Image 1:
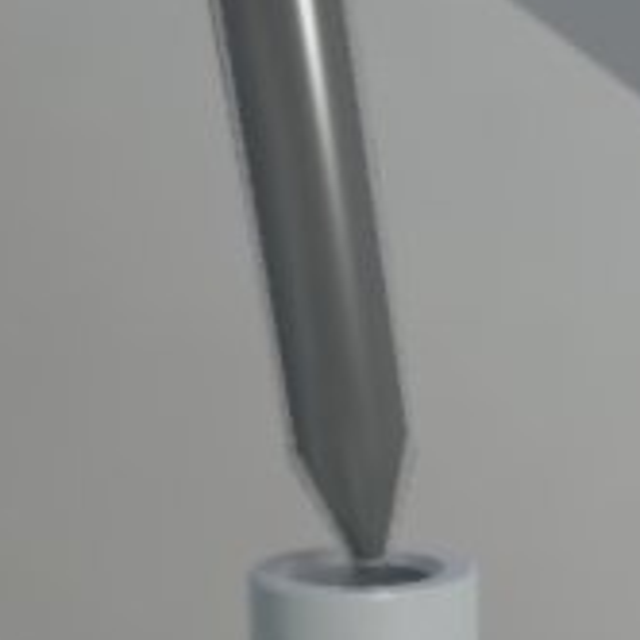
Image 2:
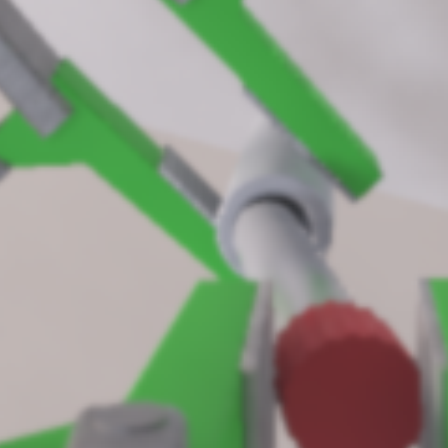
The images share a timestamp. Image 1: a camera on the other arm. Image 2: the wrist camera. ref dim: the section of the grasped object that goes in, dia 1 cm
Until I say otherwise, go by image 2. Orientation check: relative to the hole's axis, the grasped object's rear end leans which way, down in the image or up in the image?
up

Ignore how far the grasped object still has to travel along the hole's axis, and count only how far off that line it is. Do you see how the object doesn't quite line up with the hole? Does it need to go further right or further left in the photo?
It needs to go further right.

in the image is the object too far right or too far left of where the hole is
too far left

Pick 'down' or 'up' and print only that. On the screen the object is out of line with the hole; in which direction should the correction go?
down

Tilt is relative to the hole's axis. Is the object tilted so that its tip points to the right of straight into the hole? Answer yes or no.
no

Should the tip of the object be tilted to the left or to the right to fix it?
The tip should be tilted to the right.

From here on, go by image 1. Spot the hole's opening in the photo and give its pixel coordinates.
[361, 567]

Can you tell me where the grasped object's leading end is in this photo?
[372, 568]

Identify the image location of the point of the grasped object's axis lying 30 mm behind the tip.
[306, 159]

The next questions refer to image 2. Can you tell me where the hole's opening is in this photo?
[274, 230]

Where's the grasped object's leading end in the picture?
[261, 226]

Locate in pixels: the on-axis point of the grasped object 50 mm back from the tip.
[293, 286]

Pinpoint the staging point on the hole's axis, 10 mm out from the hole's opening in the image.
[271, 246]

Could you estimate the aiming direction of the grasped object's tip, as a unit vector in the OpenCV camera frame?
[-0.10, -0.14, 0.98]

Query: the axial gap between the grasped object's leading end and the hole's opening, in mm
0.3 mm

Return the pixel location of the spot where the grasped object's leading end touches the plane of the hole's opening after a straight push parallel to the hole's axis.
[262, 226]

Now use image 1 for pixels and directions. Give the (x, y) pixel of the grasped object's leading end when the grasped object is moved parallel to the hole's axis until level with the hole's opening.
[372, 572]

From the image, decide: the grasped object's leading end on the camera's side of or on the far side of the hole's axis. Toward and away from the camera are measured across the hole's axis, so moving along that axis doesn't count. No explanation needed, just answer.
camera's side

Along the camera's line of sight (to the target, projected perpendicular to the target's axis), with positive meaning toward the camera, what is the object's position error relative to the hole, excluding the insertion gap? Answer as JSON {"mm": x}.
{"mm": 1.9}
